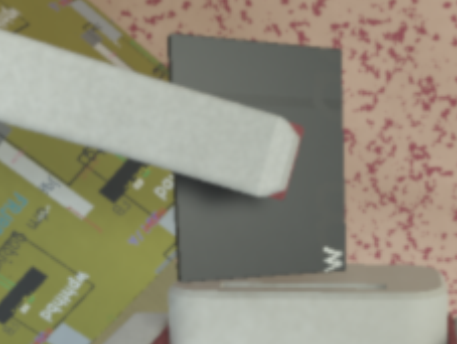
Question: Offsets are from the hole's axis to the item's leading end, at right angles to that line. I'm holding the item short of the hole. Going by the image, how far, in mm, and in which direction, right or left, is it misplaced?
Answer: 5.3 mm, left

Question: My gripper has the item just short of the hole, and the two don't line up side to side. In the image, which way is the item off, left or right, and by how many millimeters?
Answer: Left, 5.3 mm

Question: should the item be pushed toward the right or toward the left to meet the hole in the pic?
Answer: toward the right

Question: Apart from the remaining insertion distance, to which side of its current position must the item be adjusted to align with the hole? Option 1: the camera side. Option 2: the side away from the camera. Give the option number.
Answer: 2

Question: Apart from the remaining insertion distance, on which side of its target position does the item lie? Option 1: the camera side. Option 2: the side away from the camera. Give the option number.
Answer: 1

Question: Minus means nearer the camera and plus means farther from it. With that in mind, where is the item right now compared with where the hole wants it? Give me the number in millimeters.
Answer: -6.2 mm

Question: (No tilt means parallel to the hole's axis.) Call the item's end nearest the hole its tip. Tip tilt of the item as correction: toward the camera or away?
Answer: As correction, the tip should be tilted 5° away from the camera.

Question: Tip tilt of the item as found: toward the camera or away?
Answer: As found, the tip is tilted 5° toward the camera.
